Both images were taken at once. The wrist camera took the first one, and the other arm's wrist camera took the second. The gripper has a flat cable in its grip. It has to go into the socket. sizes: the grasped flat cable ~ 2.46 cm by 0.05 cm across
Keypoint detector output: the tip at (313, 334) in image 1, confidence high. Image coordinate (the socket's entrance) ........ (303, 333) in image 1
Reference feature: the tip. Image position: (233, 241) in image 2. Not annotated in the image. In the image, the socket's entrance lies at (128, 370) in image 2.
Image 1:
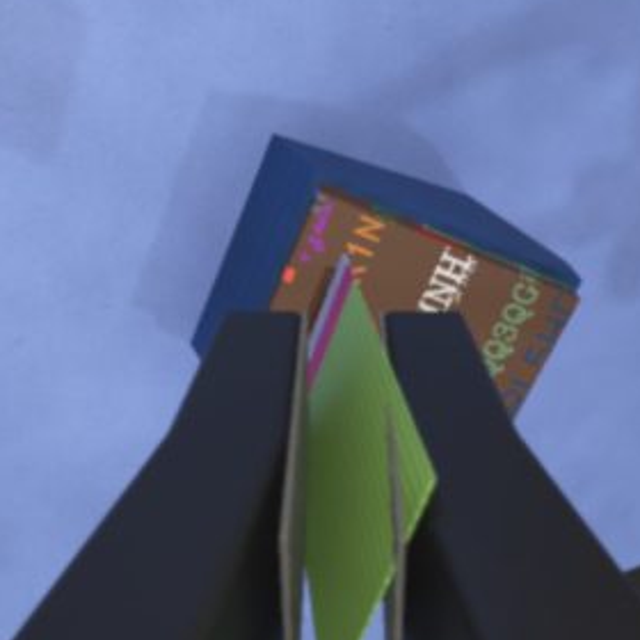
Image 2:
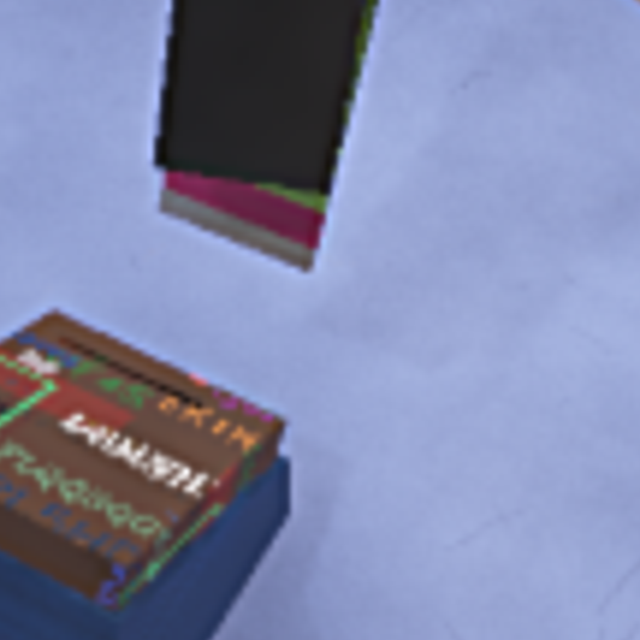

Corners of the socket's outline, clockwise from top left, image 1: (328, 266), (337, 270), (280, 397), (272, 394)
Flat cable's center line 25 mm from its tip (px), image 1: (335, 426)
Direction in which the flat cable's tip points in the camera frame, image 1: [-0.13, -0.37, 0.92]
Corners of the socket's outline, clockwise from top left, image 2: (56, 338), (62, 335), (203, 403), (199, 407)
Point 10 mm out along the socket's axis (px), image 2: (141, 314)
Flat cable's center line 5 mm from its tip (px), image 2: (239, 211)
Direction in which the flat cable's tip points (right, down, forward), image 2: [-0.21, 0.83, 0.52]
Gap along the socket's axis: 26 mm
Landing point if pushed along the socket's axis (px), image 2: (194, 395)
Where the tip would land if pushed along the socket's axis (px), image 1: (318, 275)
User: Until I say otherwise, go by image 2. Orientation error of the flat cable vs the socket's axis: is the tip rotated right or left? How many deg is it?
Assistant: 2° right
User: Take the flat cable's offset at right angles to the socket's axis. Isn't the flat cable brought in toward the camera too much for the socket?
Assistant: Yes
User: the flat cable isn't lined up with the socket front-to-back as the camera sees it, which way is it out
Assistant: forward, toward the camera
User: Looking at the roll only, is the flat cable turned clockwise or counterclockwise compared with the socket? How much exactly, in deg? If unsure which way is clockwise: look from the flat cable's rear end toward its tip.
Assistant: 3° counterclockwise
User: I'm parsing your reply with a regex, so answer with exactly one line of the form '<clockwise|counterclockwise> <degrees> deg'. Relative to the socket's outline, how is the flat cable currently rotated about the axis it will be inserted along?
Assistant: counterclockwise 3 deg
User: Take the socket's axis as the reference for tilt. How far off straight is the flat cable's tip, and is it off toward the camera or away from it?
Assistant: 7°, away from the camera
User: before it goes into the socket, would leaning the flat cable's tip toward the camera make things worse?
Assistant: no
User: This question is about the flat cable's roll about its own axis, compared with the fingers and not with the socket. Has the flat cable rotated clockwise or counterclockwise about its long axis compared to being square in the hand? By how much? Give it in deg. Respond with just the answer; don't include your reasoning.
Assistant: 20° clockwise
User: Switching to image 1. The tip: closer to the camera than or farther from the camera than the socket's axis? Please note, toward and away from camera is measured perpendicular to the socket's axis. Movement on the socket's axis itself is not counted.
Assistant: Closer
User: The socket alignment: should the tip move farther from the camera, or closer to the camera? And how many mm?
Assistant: 11 mm farther
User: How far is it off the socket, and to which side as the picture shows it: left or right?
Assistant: 2 mm to the right
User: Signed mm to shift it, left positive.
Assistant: 2 mm
